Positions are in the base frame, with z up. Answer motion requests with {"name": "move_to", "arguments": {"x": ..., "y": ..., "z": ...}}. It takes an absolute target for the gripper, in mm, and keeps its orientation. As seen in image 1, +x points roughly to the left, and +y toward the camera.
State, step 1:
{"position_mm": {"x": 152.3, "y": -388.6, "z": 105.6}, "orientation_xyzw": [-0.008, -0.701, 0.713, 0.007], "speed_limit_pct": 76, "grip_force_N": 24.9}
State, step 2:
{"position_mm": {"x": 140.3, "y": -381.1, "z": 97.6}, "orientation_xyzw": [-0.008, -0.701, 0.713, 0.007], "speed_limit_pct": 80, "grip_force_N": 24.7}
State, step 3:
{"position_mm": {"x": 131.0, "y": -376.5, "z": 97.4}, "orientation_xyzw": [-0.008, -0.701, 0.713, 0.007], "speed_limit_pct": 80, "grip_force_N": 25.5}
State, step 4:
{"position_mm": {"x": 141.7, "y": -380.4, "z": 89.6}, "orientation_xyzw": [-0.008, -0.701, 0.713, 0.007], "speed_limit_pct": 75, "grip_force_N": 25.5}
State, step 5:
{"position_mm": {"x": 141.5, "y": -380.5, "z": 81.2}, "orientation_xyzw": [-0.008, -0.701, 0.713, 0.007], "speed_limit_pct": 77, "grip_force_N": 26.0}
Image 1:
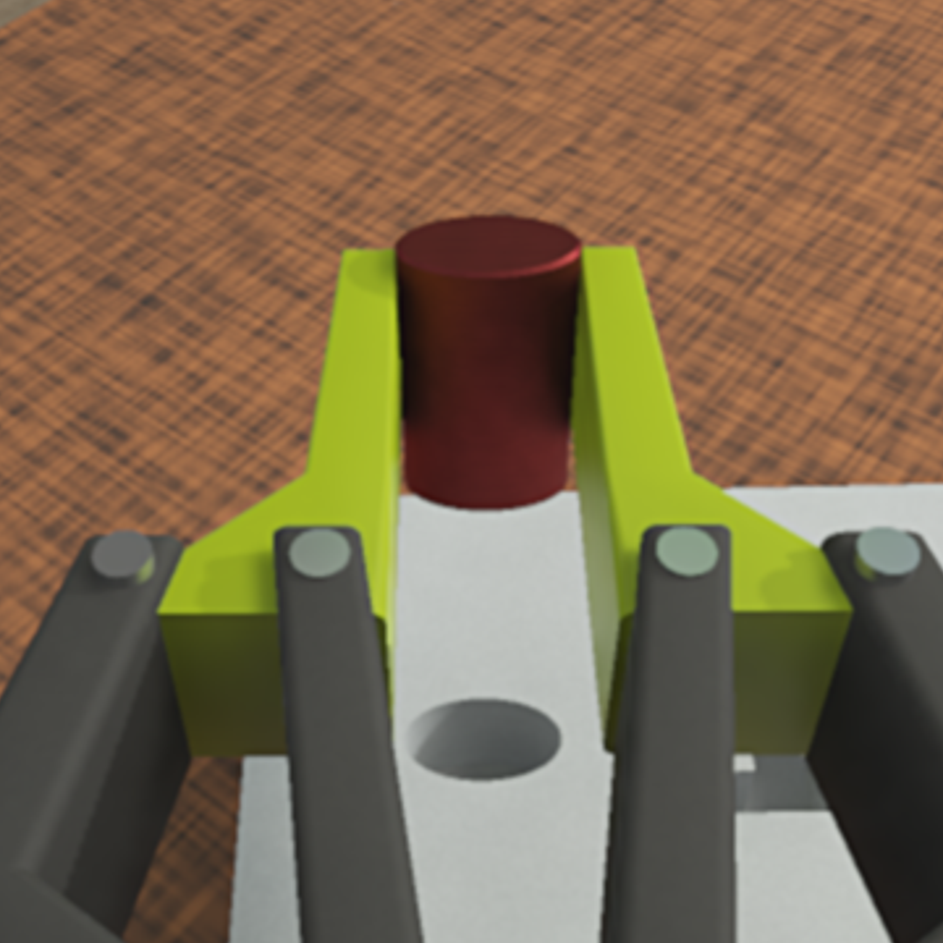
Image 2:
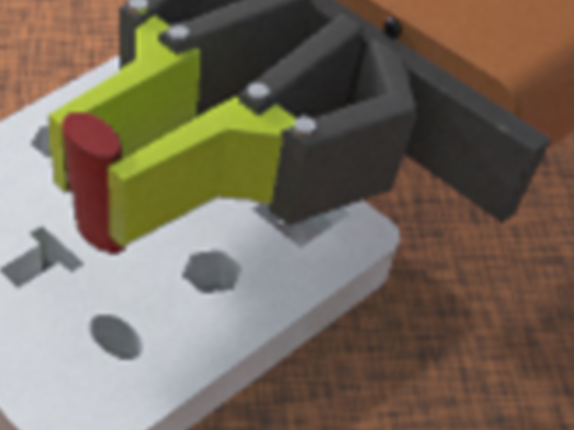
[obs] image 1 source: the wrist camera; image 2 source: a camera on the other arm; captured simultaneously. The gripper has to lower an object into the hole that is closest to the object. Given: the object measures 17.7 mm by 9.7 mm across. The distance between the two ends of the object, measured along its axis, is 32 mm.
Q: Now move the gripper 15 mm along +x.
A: {"name": "move_to", "arguments": {"x": 156.5, "y": -380.5, "z": 81.2}}
